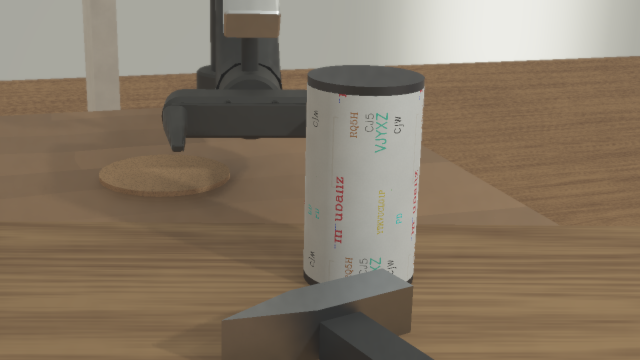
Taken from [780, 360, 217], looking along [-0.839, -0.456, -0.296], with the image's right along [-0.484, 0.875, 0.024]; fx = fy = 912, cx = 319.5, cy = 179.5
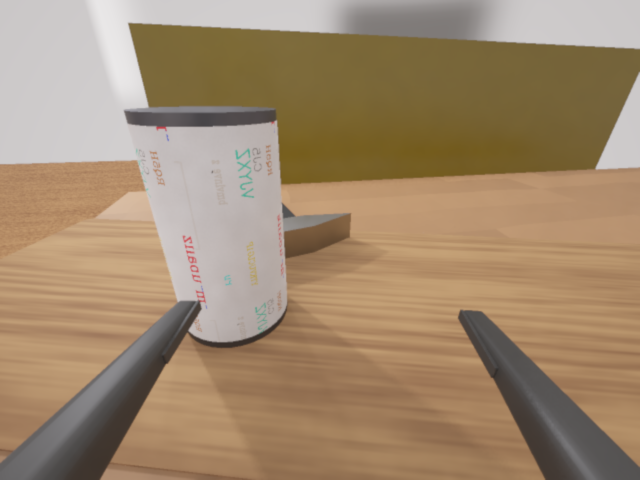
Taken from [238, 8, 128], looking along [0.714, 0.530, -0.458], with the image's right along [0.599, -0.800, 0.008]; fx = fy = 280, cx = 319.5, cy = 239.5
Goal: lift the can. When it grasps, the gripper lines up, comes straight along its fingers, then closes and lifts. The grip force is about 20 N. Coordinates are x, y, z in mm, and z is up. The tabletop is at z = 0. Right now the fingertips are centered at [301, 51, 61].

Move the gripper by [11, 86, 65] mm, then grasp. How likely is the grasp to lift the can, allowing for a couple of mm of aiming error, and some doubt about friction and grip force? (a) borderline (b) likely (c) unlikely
c
